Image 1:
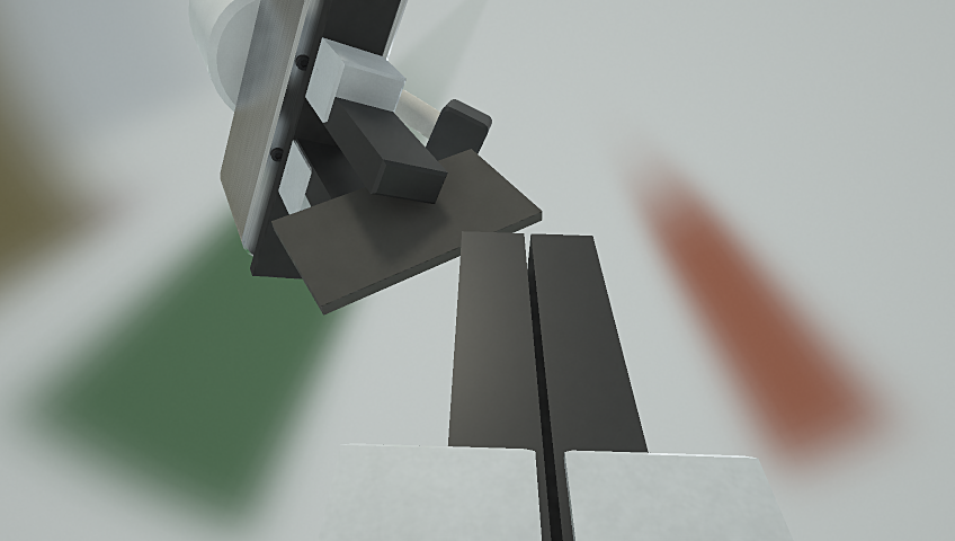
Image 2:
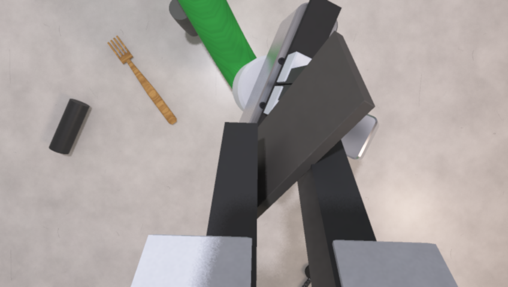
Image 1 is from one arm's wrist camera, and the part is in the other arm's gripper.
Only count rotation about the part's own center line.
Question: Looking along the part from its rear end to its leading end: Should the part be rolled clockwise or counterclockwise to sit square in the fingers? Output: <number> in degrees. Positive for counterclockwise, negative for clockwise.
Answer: 29

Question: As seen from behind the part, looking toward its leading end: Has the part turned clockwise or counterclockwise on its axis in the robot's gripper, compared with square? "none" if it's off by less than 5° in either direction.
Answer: clockwise

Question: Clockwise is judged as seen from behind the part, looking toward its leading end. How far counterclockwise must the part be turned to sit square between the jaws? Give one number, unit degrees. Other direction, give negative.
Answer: 29

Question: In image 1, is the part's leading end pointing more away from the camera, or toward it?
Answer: toward
